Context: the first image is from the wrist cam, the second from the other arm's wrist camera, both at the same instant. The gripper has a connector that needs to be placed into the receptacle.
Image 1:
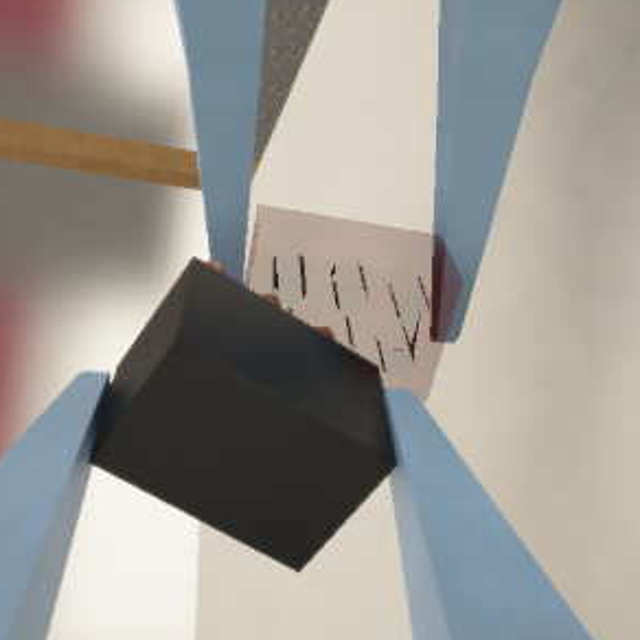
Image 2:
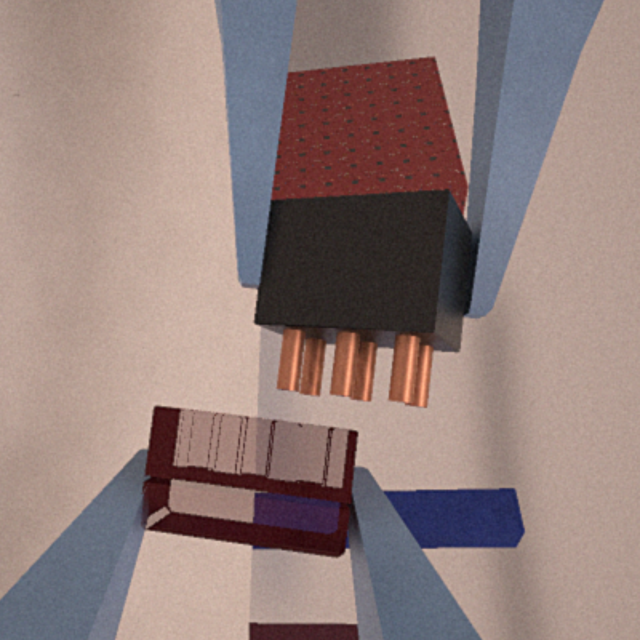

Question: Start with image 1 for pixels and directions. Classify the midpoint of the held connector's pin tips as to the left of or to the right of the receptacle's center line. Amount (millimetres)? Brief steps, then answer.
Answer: Leading end at [249, 329], receptacle at [345, 329]
Gap along the axis ≈ 6.4 mm
Pushed straight in, it lands at [250, 312]
Its miss has a component of 94.0 px left
Scale that way ≈ 5.23 px/mm
Offset = 94.0 / 5.23 = 18.0 mm
=> 18.0 mm left
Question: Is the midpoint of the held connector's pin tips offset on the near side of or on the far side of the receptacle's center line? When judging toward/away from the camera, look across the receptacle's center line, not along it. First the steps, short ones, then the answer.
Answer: Image 1: leading end at [249, 329], receptacle at [345, 329]
Image 2: leading end at [351, 398], receptacle at [259, 417]
Let g be the gap along the axis, d the offset away from image 1's camera, and s the offset to the right in image 1
s ≈ -18.0 mm
In image 1 it looks -2.7 mm out along the axis: 0.49 g + 0.86 d + 0.09 s = -2.7
In image 2 it looks 6.4 mm out along the axis: 1.0 g + 0.01 d = 6.4
Solving: g = 6.4 mm, d = -4.9 mm
=> near side
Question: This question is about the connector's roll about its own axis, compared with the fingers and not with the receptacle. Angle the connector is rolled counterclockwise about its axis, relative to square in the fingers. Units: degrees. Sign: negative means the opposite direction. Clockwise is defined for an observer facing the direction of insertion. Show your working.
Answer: Across its leading end, its midline runs from [186, 292] to [310, 364]
Square in the fingers, that would run from [175, 324] to [323, 333]
So it's rolled about 30° clockwise
=> -30
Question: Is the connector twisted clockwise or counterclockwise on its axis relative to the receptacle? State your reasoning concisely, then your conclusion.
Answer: Across its leading end, its midline runs from [186, 292] to [310, 364]
Matched to the receptacle, that would run from [175, 317] to [322, 340]
So it's rolled about 24° clockwise
=> clockwise
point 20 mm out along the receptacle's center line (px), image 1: [354, 386]
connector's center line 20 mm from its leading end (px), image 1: [246, 389]
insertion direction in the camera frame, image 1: [0.02, -0.41, 0.91]
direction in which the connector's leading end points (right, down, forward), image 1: [0.02, -0.41, 0.91]
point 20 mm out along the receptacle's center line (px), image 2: [270, 324]
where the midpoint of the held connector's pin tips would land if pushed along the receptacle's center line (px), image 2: [347, 428]
